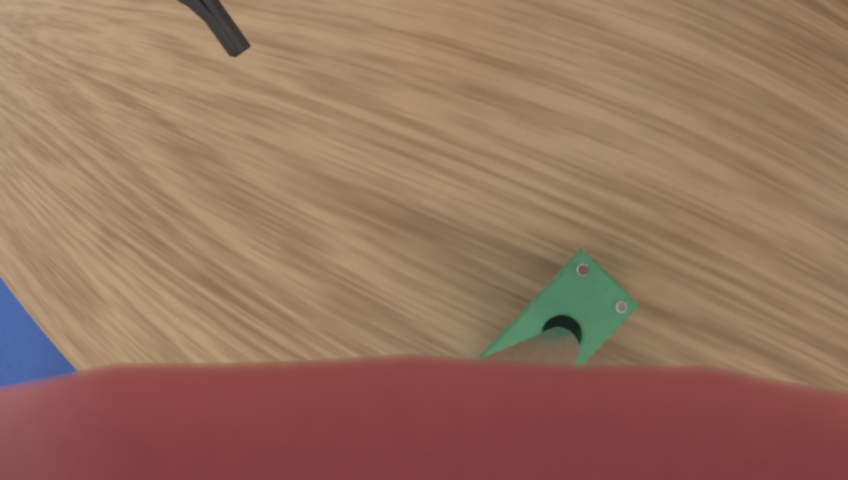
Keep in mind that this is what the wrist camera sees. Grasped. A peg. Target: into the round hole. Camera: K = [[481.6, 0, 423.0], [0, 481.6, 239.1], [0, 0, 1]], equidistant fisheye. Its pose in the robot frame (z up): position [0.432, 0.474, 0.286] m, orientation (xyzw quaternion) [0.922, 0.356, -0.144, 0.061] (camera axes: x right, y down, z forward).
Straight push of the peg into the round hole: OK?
Not yet. Tilt the peg's rear end 21.6° right, pivoting on its leading end. Then push it straight in.
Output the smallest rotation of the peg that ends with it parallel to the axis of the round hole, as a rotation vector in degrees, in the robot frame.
[-15, 16, 0]
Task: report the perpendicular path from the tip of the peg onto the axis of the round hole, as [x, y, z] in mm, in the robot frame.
[-0.2, 0.4, 0.0]
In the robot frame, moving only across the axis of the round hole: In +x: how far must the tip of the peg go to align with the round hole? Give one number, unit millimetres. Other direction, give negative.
0
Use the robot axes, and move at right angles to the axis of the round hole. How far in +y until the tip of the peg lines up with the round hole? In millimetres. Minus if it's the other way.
0
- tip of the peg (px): [559, 348]
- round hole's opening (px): [561, 336]
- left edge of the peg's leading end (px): [539, 345]
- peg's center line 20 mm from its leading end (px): [536, 360]
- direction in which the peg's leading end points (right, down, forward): [0.64, -0.02, 0.77]
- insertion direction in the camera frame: [0.31, -0.01, 0.95]
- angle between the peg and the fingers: 39.6°
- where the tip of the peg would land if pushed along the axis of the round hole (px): [561, 337]
